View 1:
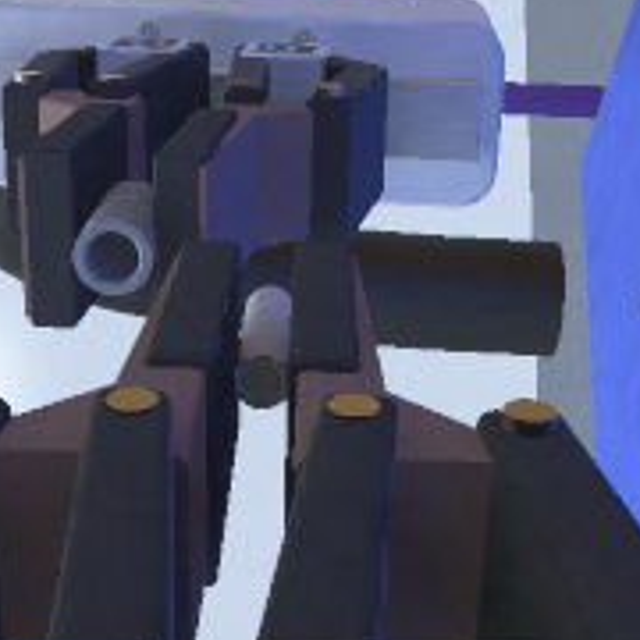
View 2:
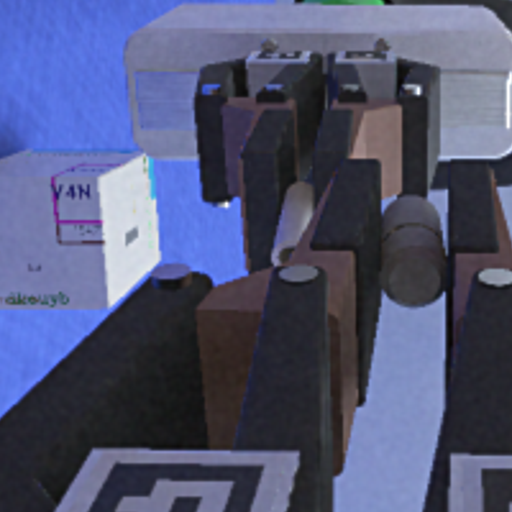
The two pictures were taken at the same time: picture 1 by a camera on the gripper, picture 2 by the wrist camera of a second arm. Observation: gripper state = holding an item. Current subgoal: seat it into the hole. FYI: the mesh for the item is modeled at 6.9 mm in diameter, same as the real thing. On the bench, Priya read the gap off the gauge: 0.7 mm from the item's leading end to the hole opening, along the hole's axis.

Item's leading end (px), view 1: [270, 310]
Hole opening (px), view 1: [112, 258]
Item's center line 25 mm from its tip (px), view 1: [263, 372]
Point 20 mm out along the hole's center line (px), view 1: [86, 306]
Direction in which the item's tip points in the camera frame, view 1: [-0.01, -0.31, 0.95]
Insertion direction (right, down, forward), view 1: [-0.01, -0.34, 0.94]
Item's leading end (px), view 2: [290, 257]
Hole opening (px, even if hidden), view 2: [410, 223]
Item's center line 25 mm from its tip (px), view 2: [300, 203]
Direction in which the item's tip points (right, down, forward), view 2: [0.08, 0.42, -0.91]
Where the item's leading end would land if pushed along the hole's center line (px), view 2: [290, 259]
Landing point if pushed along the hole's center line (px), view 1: [270, 308]

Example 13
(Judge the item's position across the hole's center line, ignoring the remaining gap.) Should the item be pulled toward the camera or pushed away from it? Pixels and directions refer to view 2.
pulled

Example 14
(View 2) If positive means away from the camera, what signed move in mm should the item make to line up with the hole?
-8.9 mm

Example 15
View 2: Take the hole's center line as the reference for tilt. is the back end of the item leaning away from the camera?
no

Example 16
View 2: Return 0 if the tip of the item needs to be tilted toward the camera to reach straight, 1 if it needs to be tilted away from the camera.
0

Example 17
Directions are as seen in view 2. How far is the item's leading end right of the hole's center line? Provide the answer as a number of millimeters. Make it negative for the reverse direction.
-21.2

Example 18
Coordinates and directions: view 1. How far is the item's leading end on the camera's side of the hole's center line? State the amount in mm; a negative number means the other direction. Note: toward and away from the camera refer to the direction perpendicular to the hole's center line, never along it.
-0.1

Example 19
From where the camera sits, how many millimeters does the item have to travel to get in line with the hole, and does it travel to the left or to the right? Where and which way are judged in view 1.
22.9 mm, to the left

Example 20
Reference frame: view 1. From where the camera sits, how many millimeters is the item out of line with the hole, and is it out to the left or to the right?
22.9 mm, to the right
